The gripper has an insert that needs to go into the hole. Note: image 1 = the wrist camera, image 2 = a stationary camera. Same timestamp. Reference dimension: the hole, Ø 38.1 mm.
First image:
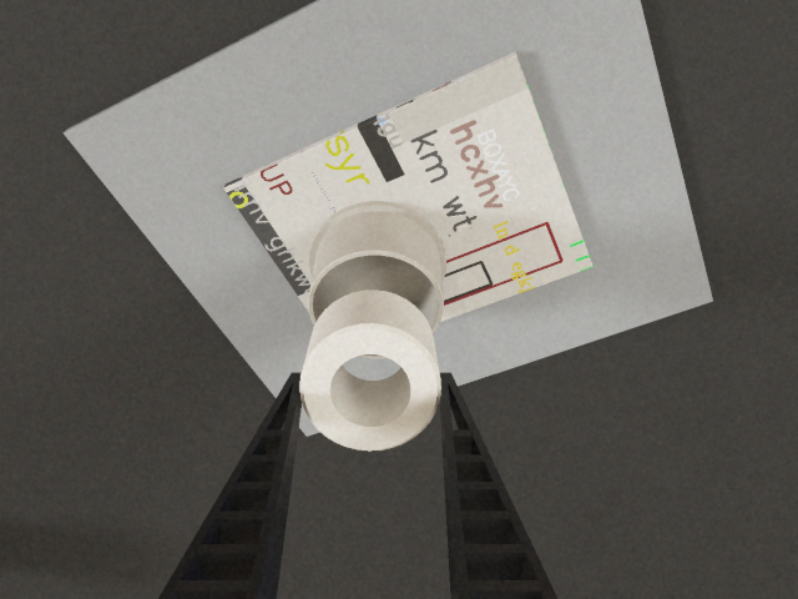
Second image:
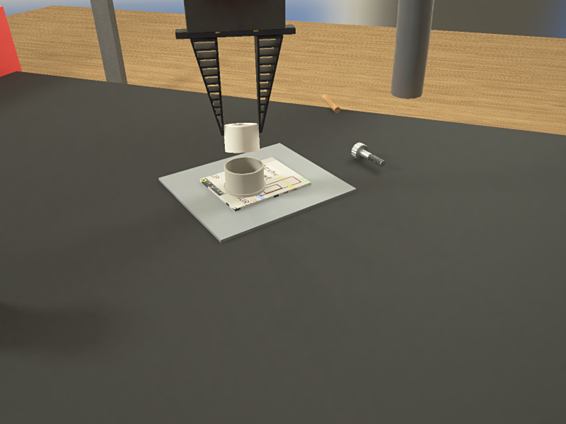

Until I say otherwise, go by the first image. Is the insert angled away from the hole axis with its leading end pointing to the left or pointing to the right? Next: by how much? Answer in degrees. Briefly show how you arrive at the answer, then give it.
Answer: Leading end at [372, 348]
20 mm back along its center line: [371, 380]
If it were straight, that would be at [369, 399]
The difference has a component of 0.2 px to the right
At about 3.91 px/mm, that's 0.2 / 3.91 = 0.1 mm
Its back end leans asin(0.1 / 20) = 0° that way
=> 0°

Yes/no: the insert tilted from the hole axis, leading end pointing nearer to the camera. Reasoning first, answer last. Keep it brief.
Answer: Leading end at [372, 348]
20 mm back along its center line: [371, 380]
If it were straight, that would be at [369, 399]
The difference has a component of 16.7 px nearer to the camera
At about 2.83 px/mm, that's 16.7 / 2.83 = 5.9 mm
Its back end leans asin(5.9 / 20) = 17° that way, so its leading end points further from the camera
=> no

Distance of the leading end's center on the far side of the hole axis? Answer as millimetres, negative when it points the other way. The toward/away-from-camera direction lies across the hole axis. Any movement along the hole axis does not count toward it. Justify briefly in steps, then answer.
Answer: The first image: leading end at [372, 348], hole at [376, 308]
The second image: leading end at [242, 150], hole at [243, 165]
Let g be the gap along the axis, d the offset away from the first image's camera, and s the offset to the right in the first image
s ≈ -0.5 mm
In the first image it looks 11.4 mm out along the axis: 0.61 g + 0.79 d = 11.4
In the second image it looks 15.2 mm out along the axis: 0.89 g - 0.45 d + 0.01 s = 15.2
Solving: g = 17.5 mm, d = 0.9 mm
=> 0.9
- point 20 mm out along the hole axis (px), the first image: [374, 352]
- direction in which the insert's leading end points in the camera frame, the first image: [-0.02, -0.33, 0.94]
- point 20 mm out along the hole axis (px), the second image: [242, 147]
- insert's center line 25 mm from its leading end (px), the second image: [241, 125]
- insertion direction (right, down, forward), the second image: [0.00, 0.85, 0.53]
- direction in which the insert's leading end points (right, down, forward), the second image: [0.04, 0.97, 0.25]
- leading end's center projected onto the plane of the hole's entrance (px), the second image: [243, 165]
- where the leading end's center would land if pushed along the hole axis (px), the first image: [374, 310]
